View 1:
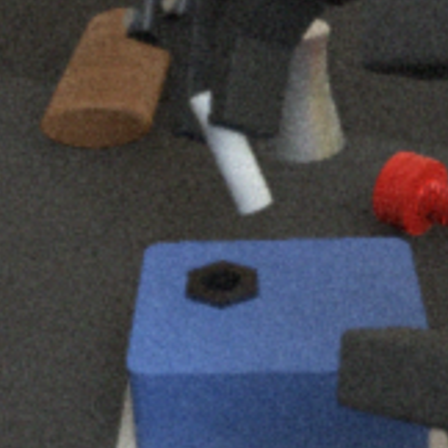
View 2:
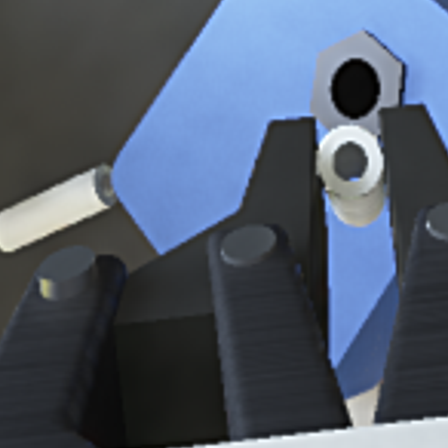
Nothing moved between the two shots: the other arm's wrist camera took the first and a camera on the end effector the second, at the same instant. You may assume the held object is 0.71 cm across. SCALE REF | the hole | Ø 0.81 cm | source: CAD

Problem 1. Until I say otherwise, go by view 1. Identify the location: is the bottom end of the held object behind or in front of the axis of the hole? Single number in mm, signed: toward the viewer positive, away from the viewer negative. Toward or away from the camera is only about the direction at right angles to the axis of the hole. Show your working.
View 1: leading end at [255, 206], hole at [221, 280]
View 2: leading end at [358, 194], hole at [355, 88]
Let g be the gap along the axis, d the offset away from view 1's camera, and s the offset to the right in view 1
s ≈ 7.4 mm
In view 1 it looks 14.5 mm out along the axis: 0.85 g + 0.52 d - 0.01 s = 14.5
In view 2 it looks -2.3 mm out along the axis: 0.46 g - 0.79 d + 0.4 s = -2.3
Solving: g = 9.6 mm, d = 12.3 mm
Answer: -12.3
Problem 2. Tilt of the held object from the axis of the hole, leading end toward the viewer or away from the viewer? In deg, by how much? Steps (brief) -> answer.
If it were straight, the held object would be seen about 62° from end-on
It's seen about 78° from end-on
Its rear end leans 78 - 62 = 16° away from the viewer, so its leading end points toward the viewer
Answer: 16 degrees toward
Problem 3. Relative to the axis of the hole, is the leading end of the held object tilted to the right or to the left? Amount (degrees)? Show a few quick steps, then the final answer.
Leading end at [255, 206]
20 mm back along its center line: [215, 115]
If it were straight, that would be at [252, 114]
The difference has a component of 37.0 px to the left
At about 5.13 px/mm, that's 37.0 / 5.13 = 7.2 mm
Its rear end leans asin(7.2 / 20) = 21° that way, so its leading end points to the right
Answer: 21 degrees right
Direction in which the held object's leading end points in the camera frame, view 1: [0.41, 0.89, 0.19]
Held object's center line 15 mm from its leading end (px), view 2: [353, 175]
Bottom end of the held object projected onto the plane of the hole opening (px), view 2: [390, 194]
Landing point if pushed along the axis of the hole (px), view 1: [257, 247]
